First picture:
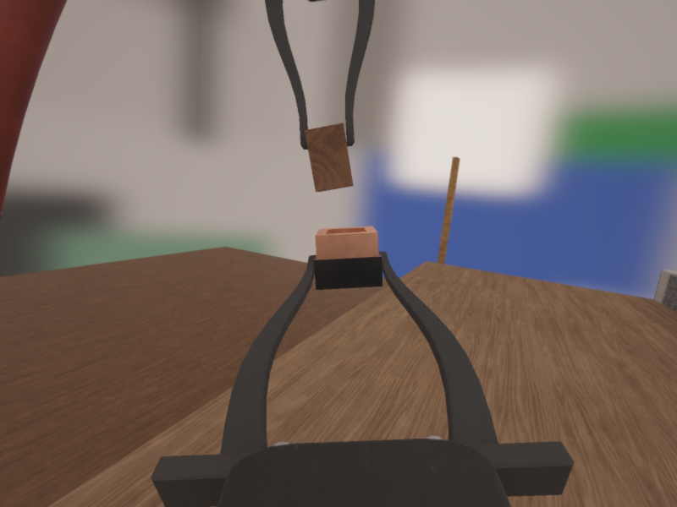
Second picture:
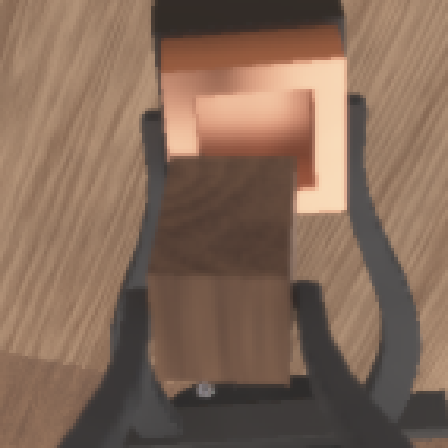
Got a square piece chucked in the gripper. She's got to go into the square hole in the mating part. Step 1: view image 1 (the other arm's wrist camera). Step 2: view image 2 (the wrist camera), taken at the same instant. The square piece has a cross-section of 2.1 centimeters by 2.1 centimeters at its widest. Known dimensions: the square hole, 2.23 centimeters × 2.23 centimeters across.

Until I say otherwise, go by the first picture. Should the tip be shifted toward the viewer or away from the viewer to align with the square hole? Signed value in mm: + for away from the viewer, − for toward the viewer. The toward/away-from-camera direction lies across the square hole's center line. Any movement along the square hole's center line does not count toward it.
-3.4
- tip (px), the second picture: (235, 207)
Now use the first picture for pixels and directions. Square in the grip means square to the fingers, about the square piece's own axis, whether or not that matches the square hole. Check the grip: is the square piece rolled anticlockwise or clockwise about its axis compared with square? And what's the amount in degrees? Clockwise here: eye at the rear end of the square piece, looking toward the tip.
0 degrees
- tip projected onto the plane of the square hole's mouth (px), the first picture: (337, 230)
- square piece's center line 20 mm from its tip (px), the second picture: (226, 279)
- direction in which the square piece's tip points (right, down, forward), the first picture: [0.17, 0.97, 0.16]
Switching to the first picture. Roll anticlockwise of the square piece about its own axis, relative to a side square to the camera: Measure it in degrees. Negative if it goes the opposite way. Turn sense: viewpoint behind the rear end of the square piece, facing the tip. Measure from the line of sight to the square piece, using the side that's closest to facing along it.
-3
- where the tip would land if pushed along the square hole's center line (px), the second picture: (229, 131)
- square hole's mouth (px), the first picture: (346, 230)
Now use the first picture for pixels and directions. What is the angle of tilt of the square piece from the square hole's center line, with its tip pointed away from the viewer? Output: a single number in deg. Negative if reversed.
-1
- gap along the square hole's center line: 24.3 mm
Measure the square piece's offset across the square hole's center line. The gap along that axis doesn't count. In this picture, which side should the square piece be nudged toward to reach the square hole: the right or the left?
It should be nudged toward the right.
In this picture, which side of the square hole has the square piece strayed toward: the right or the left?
It has strayed toward the left.
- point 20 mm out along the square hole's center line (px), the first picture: (344, 195)
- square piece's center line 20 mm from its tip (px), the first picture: (329, 153)
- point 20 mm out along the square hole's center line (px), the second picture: (262, 206)
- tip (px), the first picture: (335, 188)
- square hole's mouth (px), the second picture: (256, 144)
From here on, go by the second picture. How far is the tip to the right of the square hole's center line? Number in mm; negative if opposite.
-4.8
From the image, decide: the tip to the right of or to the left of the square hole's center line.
left
